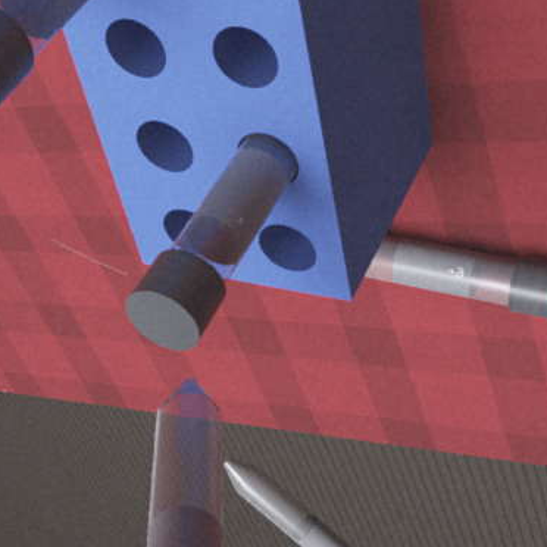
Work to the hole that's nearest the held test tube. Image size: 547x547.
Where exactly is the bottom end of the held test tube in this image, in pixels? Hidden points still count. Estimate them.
[190, 384]

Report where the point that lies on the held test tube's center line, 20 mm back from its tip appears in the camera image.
[188, 444]

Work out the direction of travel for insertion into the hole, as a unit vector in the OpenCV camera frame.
[0.43, -0.68, 0.59]

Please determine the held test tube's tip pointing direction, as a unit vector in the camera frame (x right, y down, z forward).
[0.00, -0.52, 0.86]

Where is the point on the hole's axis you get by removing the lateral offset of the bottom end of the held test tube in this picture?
[204, 388]

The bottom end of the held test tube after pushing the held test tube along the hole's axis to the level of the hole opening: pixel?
[274, 245]

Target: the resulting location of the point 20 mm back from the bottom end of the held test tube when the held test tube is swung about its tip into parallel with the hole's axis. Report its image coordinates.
[146, 457]

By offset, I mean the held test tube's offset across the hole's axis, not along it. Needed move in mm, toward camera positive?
2 mm

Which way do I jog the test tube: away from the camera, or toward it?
toward

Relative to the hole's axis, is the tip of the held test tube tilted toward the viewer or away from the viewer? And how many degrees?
26° away

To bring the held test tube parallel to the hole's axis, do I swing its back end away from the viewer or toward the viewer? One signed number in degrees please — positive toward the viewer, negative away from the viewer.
-26

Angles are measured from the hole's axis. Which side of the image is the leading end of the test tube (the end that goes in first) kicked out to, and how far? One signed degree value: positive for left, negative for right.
17°

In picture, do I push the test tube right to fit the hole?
Yes
